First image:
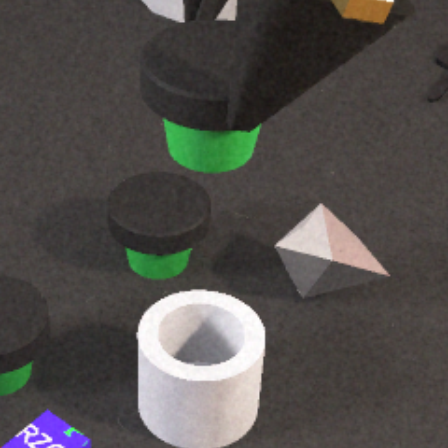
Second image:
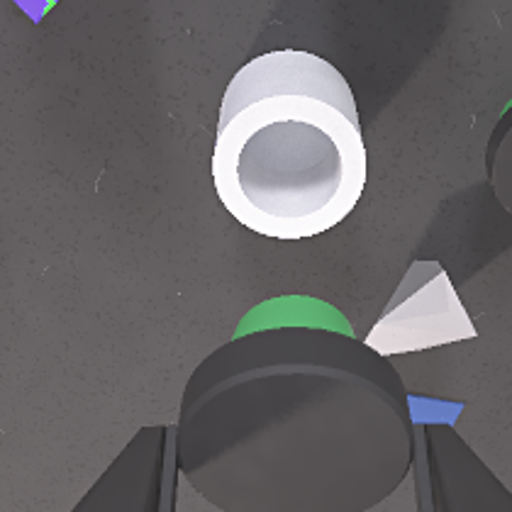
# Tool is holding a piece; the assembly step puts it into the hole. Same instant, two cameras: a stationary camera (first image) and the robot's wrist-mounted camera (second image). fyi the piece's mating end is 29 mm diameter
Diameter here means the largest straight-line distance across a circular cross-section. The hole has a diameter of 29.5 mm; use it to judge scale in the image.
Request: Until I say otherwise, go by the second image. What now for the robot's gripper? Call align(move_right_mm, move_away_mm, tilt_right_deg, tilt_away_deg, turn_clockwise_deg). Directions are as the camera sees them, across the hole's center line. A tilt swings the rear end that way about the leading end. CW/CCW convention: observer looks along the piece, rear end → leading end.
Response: align(0.0, 0.1, 0, 0, 0)
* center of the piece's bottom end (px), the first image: (210, 147)
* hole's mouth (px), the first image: (201, 333)
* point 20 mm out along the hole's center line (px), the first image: (203, 289)
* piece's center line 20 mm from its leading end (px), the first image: (213, 87)
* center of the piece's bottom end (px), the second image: (293, 344)
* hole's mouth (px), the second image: (289, 171)
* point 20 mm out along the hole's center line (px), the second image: (290, 206)
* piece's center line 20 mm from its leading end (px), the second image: (294, 415)
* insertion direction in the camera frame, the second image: [-0.01, -0.66, 0.75]
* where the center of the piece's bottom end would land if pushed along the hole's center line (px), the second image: (289, 171)
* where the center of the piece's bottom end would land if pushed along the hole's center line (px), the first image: (201, 333)
